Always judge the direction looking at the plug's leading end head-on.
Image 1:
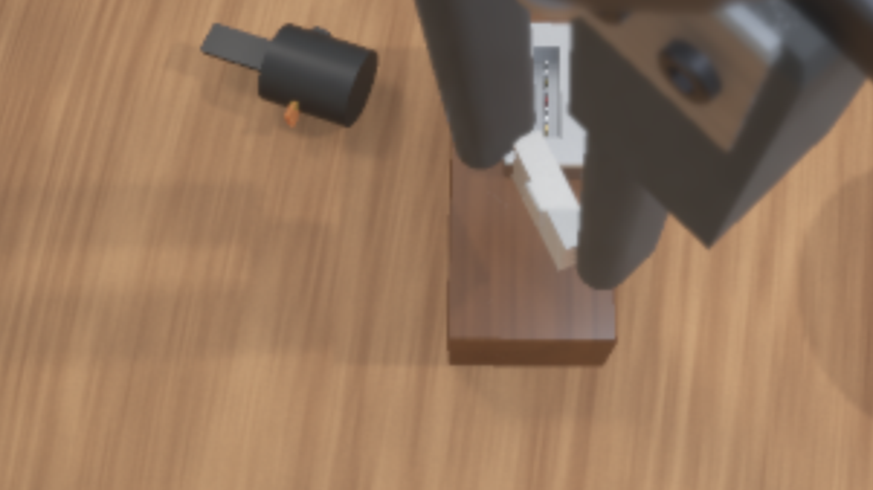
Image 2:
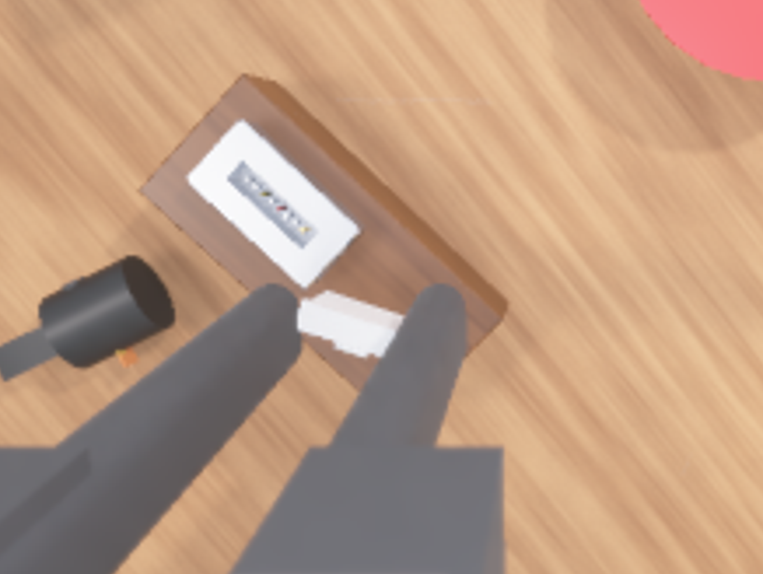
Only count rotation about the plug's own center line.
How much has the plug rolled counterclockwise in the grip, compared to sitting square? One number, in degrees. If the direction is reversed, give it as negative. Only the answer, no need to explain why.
+19
